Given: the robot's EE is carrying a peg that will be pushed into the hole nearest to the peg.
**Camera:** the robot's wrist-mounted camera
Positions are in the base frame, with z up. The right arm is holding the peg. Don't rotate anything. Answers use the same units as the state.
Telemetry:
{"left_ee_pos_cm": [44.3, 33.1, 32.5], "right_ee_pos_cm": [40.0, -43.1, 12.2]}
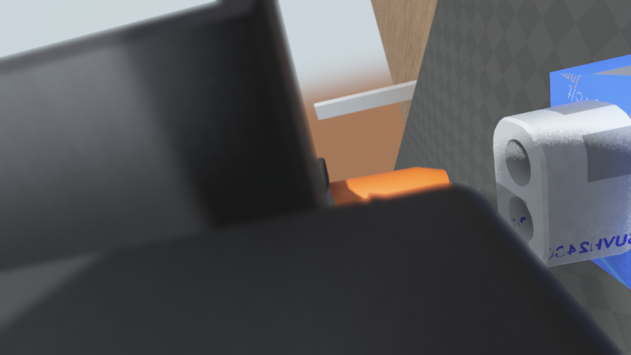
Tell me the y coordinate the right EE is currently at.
-43.1
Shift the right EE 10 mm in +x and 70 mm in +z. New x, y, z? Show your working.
Now at [40.0, -43.1, 12.2]
Move by [1.0, 0.0, 7.0]
x: 40.0 + 1.0 = 41.0
y: -43.1 + 0.0 = -43.1
z: 12.2 + 7.0 = 19.2
Final answer: [41.0, -43.1, 19.2]
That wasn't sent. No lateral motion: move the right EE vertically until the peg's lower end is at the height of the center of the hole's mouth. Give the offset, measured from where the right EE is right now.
[0.0, 0.0, -2.3]
